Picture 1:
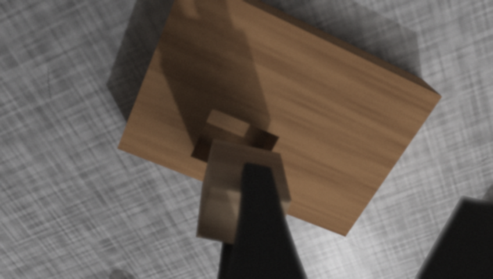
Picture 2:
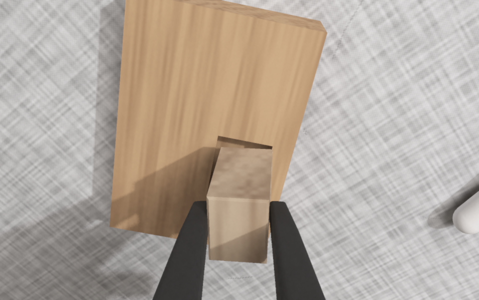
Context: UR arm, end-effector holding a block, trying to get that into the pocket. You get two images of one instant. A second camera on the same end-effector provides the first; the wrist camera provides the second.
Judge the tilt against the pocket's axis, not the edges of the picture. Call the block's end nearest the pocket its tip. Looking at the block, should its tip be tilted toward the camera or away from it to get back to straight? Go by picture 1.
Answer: toward
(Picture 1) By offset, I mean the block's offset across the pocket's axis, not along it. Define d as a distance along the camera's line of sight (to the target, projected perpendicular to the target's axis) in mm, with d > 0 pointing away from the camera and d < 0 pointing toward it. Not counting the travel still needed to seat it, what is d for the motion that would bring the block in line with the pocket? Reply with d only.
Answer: -3
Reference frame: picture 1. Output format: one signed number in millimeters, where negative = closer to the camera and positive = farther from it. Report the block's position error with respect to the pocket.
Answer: 3
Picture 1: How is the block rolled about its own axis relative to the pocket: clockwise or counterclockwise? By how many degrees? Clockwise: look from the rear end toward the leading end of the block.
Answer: counterclockwise, 11°
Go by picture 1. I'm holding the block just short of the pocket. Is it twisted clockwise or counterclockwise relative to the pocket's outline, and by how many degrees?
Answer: Counterclockwise, 11 degrees.
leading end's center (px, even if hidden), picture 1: (240, 168)
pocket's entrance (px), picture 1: (234, 146)
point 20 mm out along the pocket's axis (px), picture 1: (233, 178)
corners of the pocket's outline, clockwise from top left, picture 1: (212, 108), (279, 136), (254, 182), (190, 156)
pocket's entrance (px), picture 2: (238, 170)
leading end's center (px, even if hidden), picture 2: (246, 176)
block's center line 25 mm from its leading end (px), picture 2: (238, 223)
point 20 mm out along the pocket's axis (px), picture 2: (235, 204)
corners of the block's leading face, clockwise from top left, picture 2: (223, 147), (270, 150), (268, 203), (224, 200)
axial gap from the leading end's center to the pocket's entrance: 8 mm
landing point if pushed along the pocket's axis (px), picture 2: (247, 164)
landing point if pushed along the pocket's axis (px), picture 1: (240, 156)
